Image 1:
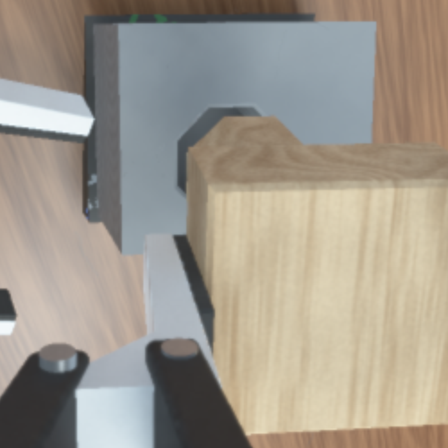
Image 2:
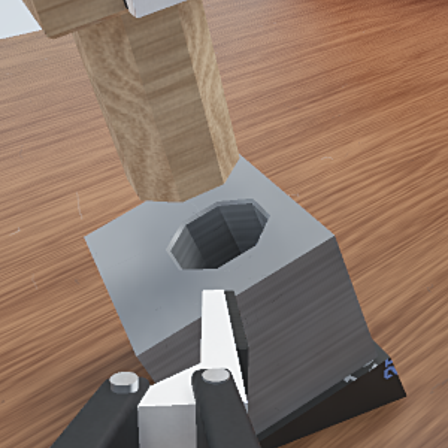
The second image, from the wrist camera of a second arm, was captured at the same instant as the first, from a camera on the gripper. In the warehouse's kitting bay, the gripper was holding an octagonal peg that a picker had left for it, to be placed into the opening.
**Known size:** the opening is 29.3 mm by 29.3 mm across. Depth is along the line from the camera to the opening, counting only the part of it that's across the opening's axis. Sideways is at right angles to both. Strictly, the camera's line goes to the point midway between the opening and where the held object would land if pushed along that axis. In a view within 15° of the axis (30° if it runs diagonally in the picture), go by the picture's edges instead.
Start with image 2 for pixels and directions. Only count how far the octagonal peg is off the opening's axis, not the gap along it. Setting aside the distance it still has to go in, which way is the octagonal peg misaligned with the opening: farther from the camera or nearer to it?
Nearer

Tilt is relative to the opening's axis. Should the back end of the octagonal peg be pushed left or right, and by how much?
Left, 8°

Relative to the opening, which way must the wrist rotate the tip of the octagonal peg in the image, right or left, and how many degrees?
Right, 8 degrees

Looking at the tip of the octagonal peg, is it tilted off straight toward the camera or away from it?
Away
